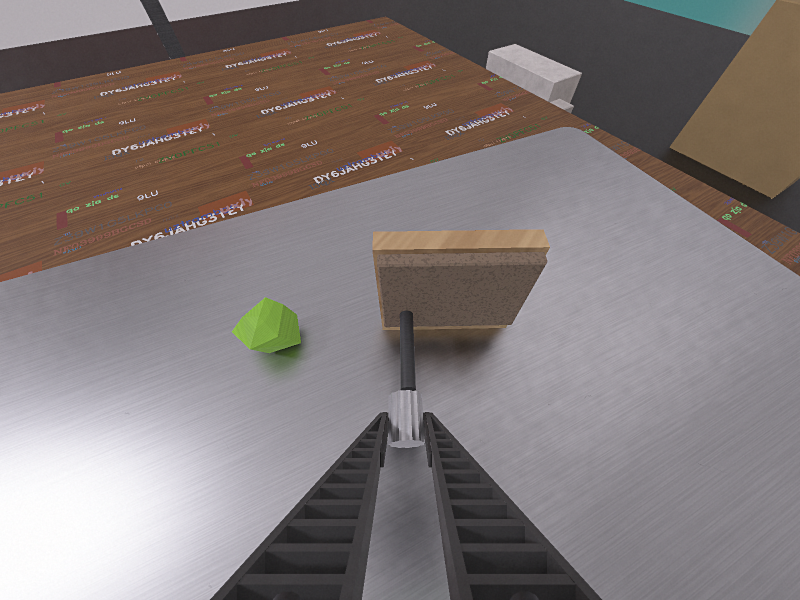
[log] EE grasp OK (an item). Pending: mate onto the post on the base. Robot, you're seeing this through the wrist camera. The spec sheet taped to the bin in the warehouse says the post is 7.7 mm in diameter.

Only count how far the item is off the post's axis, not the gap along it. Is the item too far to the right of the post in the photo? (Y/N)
N
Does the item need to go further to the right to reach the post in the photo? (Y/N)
Y
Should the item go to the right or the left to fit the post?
It should go to the right.
